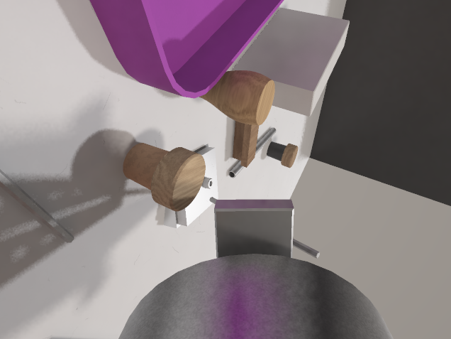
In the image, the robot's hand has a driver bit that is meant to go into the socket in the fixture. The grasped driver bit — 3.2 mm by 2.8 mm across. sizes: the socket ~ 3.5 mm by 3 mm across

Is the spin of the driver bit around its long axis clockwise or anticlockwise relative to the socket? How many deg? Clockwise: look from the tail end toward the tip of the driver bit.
Hard to tell from this view: somewhere between 54° clockwise and 35° anticlockwise. I'd look again from closer, or from another side.
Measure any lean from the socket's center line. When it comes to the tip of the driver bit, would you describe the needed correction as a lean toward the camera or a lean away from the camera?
Toward
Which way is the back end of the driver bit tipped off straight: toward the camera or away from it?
The back end is tipped toward the camera.
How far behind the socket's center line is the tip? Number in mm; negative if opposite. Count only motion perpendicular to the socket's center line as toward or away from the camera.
-6.9
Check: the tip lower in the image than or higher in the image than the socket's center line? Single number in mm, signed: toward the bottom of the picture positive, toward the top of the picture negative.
+9.7
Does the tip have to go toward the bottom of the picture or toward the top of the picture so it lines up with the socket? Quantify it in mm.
up, 9.7 mm
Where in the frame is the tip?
[211, 199]
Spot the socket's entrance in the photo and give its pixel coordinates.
[210, 183]
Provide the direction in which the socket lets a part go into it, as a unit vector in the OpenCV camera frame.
[-0.92, -0.10, 0.38]
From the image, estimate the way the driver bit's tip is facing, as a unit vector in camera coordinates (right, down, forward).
[-0.71, -0.21, 0.68]
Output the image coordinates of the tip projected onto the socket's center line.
[218, 184]
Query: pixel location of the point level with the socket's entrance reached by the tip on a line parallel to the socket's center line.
[202, 197]
